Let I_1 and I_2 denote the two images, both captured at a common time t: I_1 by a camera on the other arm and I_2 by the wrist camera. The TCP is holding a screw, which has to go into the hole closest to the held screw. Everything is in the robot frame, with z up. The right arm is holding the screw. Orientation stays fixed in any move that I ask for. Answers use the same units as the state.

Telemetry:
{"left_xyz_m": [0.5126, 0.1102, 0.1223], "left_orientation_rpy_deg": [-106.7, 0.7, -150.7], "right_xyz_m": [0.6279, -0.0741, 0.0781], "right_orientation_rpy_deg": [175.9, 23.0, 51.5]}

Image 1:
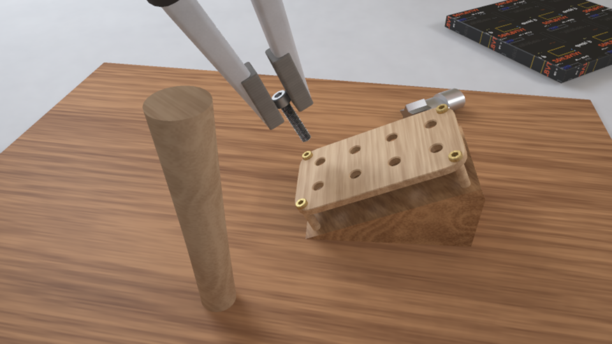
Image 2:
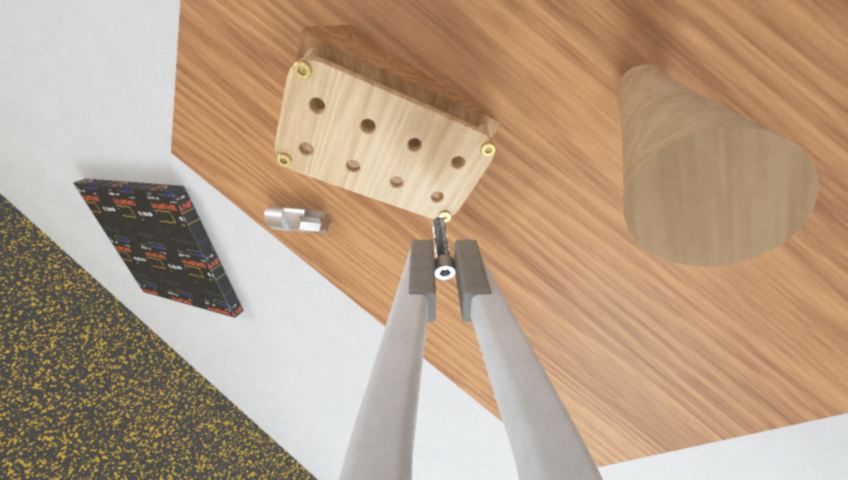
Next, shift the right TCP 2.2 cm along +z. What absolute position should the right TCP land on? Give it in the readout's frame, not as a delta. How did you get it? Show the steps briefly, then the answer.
Now at [0.6279, -0.0741, 0.0781]
Move by [0.0000, 0.0000, 0.0220]
x: 0.6279 + 0.0000 = 0.6279
y: -0.0741 + 0.0000 = -0.0741
z: 0.0781 + 0.0220 = 0.1001
=> [0.6279, -0.0741, 0.1001]
